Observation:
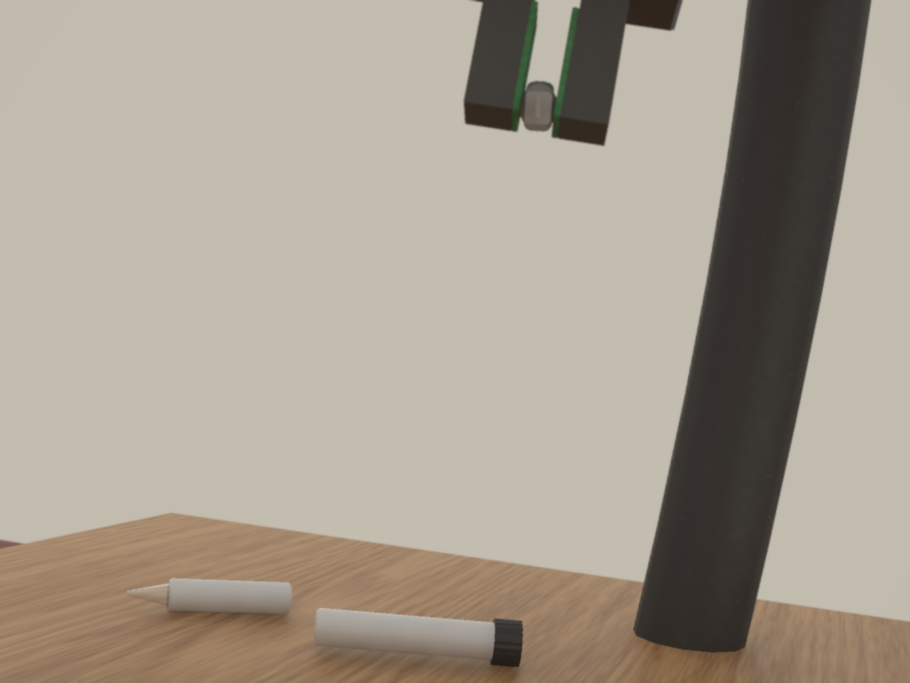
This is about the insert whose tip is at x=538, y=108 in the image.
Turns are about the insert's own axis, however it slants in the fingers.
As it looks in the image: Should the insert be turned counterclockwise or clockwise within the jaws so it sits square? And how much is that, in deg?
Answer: Clockwise, 5°
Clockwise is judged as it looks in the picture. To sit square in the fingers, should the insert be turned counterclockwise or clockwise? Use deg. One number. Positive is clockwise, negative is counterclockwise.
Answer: +5
